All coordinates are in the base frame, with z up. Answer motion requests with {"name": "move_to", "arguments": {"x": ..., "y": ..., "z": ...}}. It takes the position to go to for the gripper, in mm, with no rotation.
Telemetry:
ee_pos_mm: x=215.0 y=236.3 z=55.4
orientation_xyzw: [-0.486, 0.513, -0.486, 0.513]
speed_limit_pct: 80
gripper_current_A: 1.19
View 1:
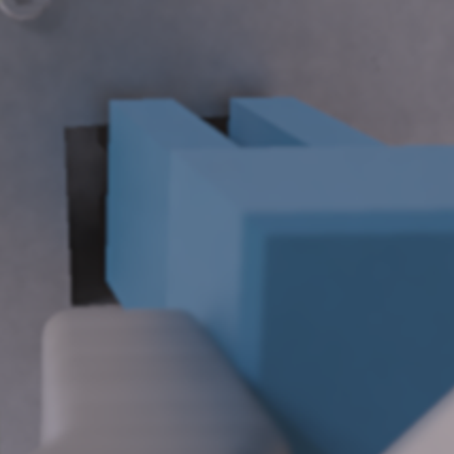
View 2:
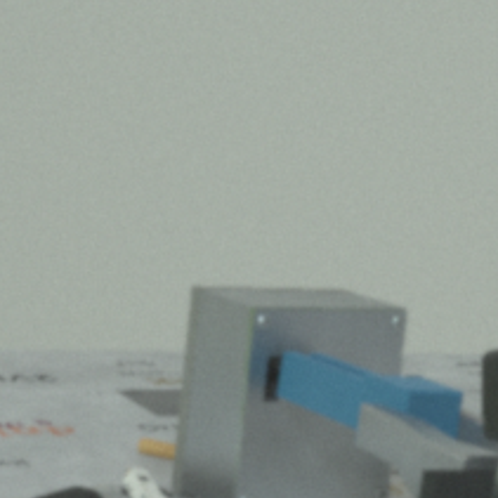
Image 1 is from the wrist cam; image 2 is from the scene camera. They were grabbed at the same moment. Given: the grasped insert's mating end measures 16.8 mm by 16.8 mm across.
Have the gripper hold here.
{"name": "move_to", "arguments": {"x": 215.0, "y": 236.3, "z": 55.4}}

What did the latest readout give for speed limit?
80%
